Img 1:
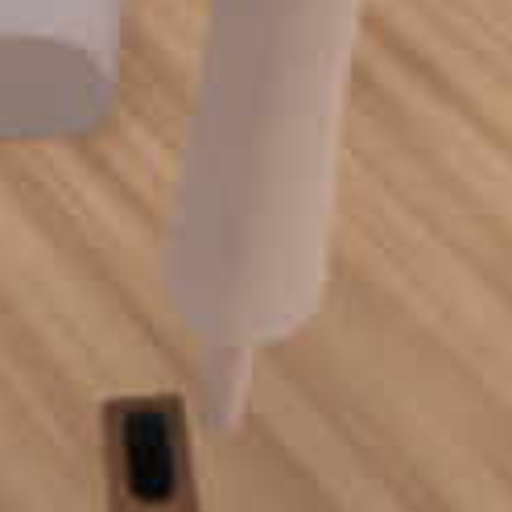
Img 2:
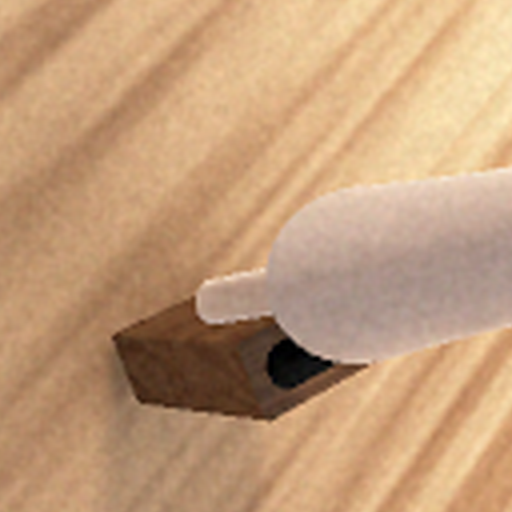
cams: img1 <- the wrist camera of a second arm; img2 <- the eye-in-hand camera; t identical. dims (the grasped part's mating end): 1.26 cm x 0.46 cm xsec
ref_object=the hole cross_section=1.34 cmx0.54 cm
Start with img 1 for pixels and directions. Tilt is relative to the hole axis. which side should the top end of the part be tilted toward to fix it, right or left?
left

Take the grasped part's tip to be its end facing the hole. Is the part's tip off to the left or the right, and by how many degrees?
The left, 5°

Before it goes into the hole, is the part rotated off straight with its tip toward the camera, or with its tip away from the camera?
It's rotated with its tip away from the camera.

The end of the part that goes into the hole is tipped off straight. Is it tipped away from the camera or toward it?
away

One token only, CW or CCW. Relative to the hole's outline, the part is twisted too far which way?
CW

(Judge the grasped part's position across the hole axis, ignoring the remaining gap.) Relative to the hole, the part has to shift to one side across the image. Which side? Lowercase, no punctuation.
left

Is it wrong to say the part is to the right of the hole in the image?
No

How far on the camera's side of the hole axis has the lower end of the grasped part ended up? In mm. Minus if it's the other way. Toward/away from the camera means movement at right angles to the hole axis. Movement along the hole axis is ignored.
-7.1
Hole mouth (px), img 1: (148, 455)
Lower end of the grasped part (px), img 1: (223, 393)
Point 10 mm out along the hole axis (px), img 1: (145, 395)
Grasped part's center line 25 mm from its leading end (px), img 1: (247, 242)
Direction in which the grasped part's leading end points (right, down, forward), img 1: [-0.09, 0.58, 0.81]
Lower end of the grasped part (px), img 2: (251, 296)
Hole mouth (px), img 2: (322, 345)
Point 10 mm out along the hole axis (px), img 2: (371, 348)
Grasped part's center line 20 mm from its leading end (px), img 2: (360, 275)
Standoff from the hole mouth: 2.0 mm
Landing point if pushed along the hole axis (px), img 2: (242, 295)
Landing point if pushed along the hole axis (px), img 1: (223, 405)

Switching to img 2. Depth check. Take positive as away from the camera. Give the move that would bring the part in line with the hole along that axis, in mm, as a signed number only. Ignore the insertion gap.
+9.9

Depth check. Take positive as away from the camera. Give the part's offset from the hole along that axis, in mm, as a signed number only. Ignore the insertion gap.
-9.9
